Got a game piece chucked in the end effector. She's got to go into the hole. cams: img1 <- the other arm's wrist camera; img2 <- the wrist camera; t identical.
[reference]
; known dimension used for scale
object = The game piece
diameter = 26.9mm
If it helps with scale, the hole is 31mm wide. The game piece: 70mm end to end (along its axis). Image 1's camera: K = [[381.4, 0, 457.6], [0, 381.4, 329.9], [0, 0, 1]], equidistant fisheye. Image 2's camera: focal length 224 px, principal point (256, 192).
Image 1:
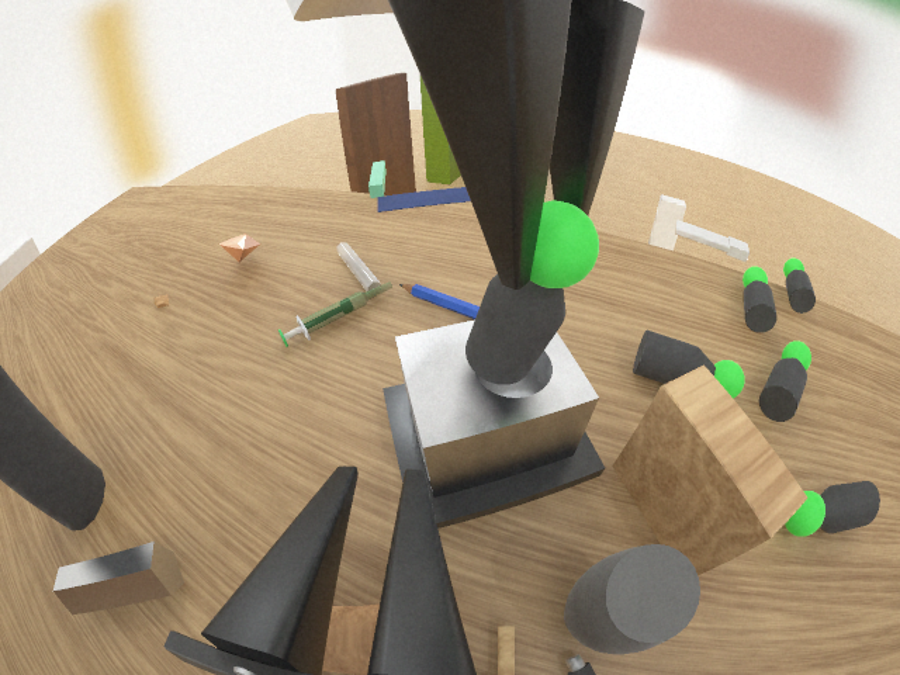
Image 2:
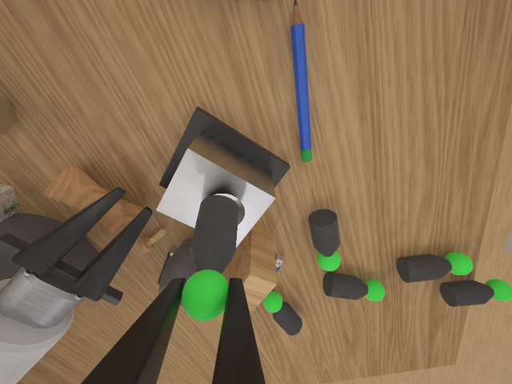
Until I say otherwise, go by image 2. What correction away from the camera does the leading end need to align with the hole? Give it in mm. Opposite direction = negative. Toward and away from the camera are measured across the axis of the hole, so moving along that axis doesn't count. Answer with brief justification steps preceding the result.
Image 2: leading end at (219, 207), hole at (223, 211)
Image 1: leading end at (498, 354), hole at (513, 365)
Let g be the gap along the axis, d the offset away from image 2's camera, and s the offset to the right in image 2
s ≈ -3.3 mm
In image 2 it looks -2.3 mm out along the axis: 0.58 g + 0.81 d + 0.01 s = -2.3
In image 1 it looks 3.7 mm out along the axis: 0.66 g - 0.54 d + 0.53 s = 3.7
Solving: g = 3.8 mm, d = -5.5 mm
So: 5.5

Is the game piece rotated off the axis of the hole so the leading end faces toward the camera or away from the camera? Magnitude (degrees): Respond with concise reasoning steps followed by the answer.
Leading end at (219, 207)
50 mm back along its center line: (208, 278)
If it were straight, that would be at (205, 262)
The difference has a component of 18.4 px away from the camera
At about 1.32 px/mm, that's 18.4 / 1.32 = 13.9 mm
Its tail end leans asin(13.9 / 50) = 16° that way, so its leading end points toward the camera
So: Toward, 16°

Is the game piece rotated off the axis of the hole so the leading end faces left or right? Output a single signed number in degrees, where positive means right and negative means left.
-4

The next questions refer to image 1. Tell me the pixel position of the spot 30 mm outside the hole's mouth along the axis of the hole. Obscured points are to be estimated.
(520, 307)

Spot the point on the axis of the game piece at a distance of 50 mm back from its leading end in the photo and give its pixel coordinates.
(545, 264)

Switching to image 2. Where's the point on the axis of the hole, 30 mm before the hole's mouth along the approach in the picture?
(217, 239)

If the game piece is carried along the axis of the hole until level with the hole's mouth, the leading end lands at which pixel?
(220, 204)

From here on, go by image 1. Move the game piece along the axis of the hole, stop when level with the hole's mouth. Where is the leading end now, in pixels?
(498, 360)
